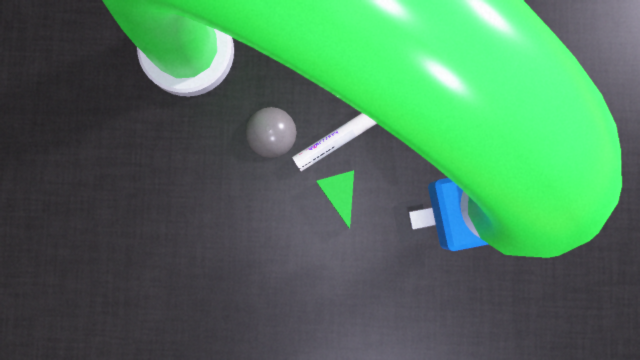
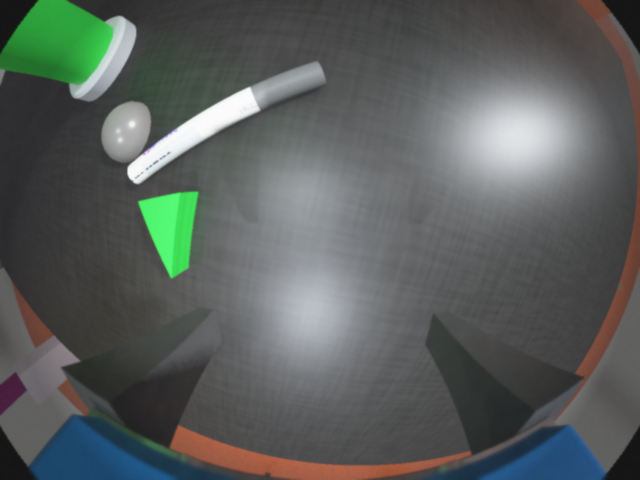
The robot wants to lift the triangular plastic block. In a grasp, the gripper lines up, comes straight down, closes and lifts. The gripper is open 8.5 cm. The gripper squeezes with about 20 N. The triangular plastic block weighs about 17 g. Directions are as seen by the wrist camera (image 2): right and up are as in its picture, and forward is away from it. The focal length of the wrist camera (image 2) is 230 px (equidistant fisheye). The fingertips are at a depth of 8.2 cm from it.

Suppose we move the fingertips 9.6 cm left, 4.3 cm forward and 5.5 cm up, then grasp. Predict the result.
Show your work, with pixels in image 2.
Open fingertips: [130, 211] and [229, 206]
Their height above the table: 0.9 cm
Way in: clear.
The fingers overlap it by 1.1 cm from their tips.
Width at the pads: 3.5 cm
Once gripped, the pads press on it head-on.
Weight: about 17 g
Center of mass: [170, 222], 1.1 cm horizontally from the middle of where it's gripped
The pads can hold that.
Answer: It's held firmly, and lifts cleanly.

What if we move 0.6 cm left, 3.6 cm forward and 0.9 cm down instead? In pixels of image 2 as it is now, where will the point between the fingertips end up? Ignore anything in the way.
[311, 322]
